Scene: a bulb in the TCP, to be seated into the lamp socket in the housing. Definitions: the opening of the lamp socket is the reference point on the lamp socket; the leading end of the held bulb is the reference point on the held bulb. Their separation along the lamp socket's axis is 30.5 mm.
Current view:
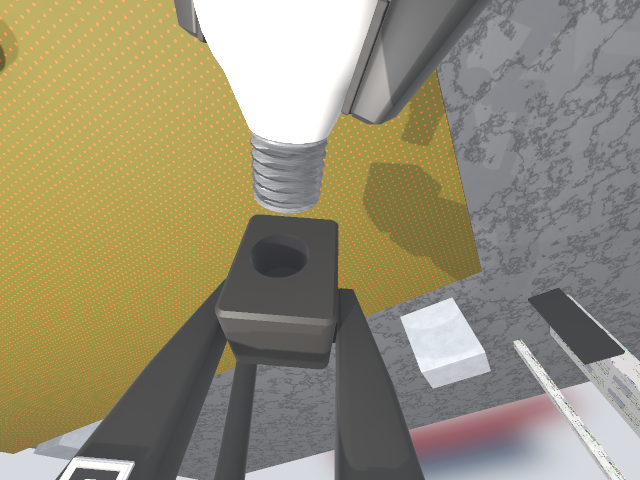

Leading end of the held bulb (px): (287, 195)
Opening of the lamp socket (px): (279, 254)
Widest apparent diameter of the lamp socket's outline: 59 px
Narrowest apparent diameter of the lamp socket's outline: 43 px
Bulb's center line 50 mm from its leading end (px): (293, 34)
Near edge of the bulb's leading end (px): (288, 213)
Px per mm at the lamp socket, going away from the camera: 1.6
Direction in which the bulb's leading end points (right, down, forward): [-0.12, 0.75, 0.65]
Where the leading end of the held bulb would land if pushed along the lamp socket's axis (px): (289, 249)
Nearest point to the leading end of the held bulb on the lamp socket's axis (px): (275, 199)
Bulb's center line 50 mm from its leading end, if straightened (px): (279, 34)

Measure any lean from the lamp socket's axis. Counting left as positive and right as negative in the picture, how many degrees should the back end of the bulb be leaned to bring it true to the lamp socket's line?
4°

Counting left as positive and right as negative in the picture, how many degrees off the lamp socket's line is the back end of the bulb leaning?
-4°

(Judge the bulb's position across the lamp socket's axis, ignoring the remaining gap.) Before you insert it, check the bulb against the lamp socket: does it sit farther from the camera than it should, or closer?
Farther

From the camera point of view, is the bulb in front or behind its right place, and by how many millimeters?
Behind, 2.5 mm

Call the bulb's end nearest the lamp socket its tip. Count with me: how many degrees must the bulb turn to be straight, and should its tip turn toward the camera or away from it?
2 degrees, away from the camera.

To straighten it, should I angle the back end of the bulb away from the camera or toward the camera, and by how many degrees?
Toward the camera, 2 degrees
